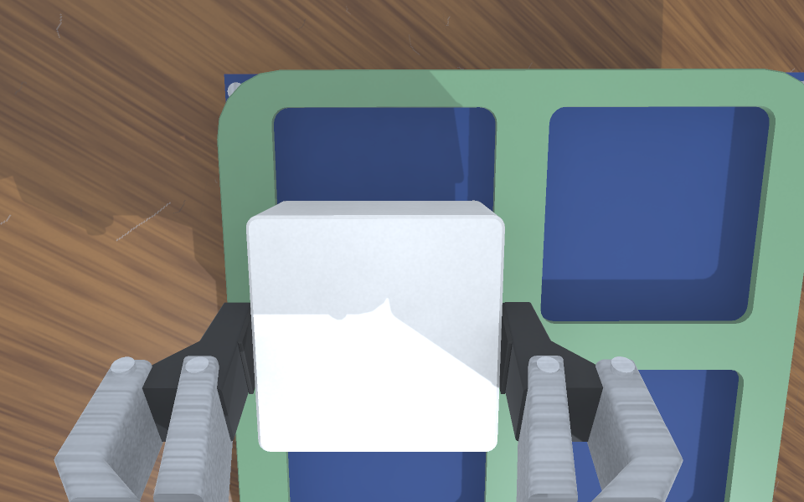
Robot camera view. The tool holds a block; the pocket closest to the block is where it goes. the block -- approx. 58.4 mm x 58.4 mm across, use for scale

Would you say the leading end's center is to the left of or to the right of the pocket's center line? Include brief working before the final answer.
Leading end at (381, 300), pocket at (384, 219)
Gap along the axis ≈ 0.4 mm
Pushed straight in, it lands at (381, 300)
Its miss has a component of 3.8 px to the left
Scale that way ≈ 3.48 px/mm
Offset = 3.8 / 3.48 = 1.1 mm
Answer: left
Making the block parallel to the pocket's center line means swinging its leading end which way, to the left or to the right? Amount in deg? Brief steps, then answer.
Leading end at (381, 300)
30 mm back along its center line: (377, 335)
If it were straight, that would be at (377, 334)
The difference has a component of 0.2 px to the left
At about 4.19 px/mm, that's 0.2 / 4.19 = 0.0 mm
Its back end leans asin(0.0 / 30) = 0° that way
Answer: 0°
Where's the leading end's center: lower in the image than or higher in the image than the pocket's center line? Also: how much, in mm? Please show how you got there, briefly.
Leading end at (381, 300), pocket at (384, 219)
Gap along the axis ≈ 0.4 mm
Pushed straight in, it lands at (381, 300)
Its miss has a component of 81.0 px toward the bottom of the picture
Scale that way ≈ 3.41 px/mm
Offset = 81.0 / 3.41 = 23.8 mm
Answer: lower, 23.8 mm
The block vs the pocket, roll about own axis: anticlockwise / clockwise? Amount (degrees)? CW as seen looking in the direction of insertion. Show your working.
Across its leading end, its midline runs from (283, 300) to (479, 300)
Matched to the pocket, that would run from (283, 300) to (479, 300)
So it's rolled about 0°
Answer: 0°
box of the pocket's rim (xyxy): [270, 106, 497, 324]
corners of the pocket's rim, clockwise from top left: (270, 107), (497, 106), (491, 323), (280, 324)
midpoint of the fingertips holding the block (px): (378, 328)
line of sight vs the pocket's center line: 7°
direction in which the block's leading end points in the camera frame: [0.00, -0.20, 0.98]
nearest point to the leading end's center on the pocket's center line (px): (384, 219)
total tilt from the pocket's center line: 1°
